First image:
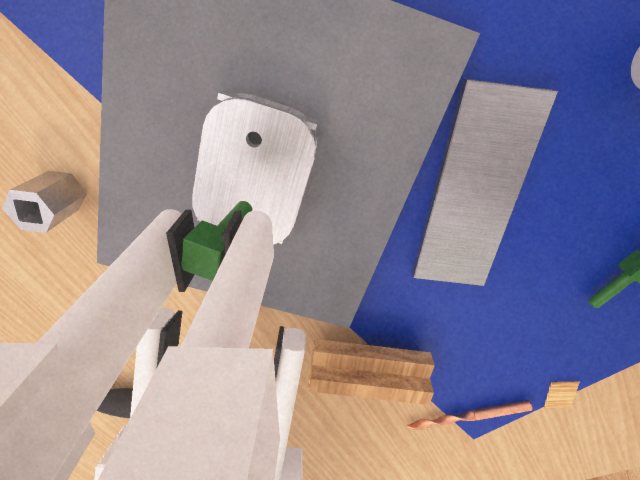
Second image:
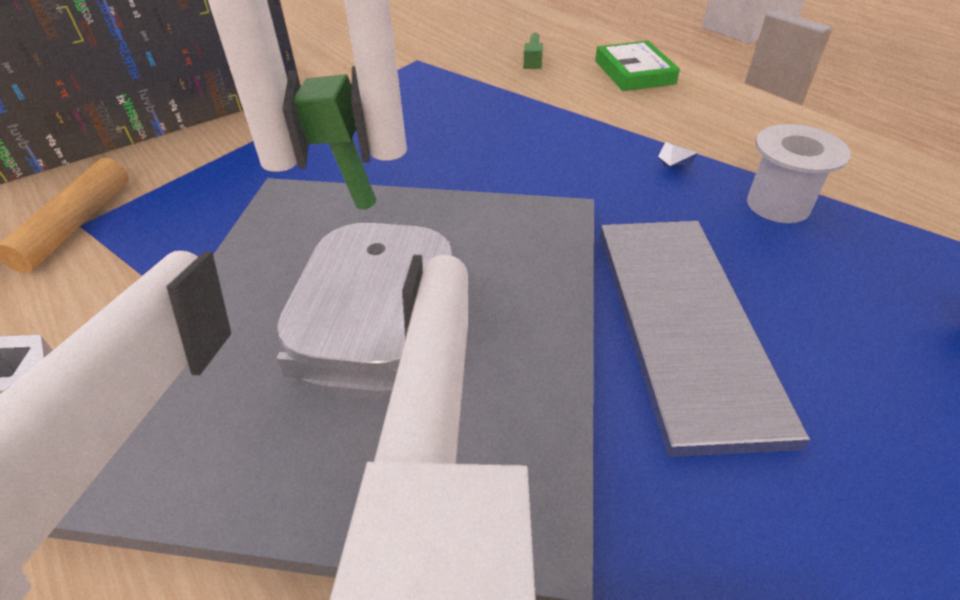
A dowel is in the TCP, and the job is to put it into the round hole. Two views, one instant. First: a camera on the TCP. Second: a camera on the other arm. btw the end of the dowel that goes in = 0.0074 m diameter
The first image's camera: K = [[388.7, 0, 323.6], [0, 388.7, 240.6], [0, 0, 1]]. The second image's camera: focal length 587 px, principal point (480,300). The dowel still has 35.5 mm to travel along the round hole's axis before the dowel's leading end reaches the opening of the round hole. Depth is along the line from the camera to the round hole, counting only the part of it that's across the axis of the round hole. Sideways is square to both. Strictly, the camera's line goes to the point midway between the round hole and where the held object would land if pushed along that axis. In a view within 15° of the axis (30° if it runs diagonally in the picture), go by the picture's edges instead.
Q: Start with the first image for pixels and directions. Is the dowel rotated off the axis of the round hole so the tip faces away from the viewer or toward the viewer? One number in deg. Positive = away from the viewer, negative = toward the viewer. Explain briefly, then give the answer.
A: If it were straight, the dowel would be seen about 27° from end-on
It's seen about 34° from end-on
Its back end leans 34 - 27 = 7° away from the viewer, so its tip points toward the viewer
So: -7
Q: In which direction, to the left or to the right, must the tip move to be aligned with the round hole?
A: Left
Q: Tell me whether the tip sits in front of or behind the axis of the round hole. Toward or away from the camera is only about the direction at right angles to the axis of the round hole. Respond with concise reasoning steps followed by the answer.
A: The first image: tip at (245,207), round hole at (253,139)
The second image: tip at (367,205), round hole at (376,249)
Let g be the gap along the axis, d the offset away from the first image's camera, and s the offset to the right in the first image
s ≈ 12.4 mm
In the first image it looks 25.0 mm out along the axis: 0.31 g + 0.95 d - 0.1 s = 25.0
In the second image it looks 14.9 mm out along the axis: 0.78 g - 0.49 d - 0.39 s = 14.9
Solving: g = 35.4 mm, d = 16.1 mm
So: Behind
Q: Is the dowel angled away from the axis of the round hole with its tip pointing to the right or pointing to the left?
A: Right
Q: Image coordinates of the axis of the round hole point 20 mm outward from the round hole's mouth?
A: (245,150)
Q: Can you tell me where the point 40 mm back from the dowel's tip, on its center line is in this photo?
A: (203,257)
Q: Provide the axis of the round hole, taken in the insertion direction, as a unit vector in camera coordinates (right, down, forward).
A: [0.03, -0.48, 0.88]
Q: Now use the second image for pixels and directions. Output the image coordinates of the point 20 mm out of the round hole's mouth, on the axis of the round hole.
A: (368,208)
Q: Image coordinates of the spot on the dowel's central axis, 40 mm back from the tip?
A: (322,96)
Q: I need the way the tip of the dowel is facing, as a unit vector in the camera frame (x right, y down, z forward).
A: [0.17, 0.66, 0.74]
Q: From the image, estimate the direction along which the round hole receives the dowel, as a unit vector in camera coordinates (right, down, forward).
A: [0.02, 0.71, 0.70]
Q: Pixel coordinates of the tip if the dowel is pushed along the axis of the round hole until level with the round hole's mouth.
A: (381,282)
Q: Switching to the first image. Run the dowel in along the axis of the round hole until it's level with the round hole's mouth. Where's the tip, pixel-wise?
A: (259,179)
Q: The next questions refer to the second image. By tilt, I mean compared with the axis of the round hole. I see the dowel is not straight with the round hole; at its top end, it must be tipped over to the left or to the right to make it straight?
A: It must be tipped to the right.
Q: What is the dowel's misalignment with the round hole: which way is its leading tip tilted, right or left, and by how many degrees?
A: Right, 10 degrees
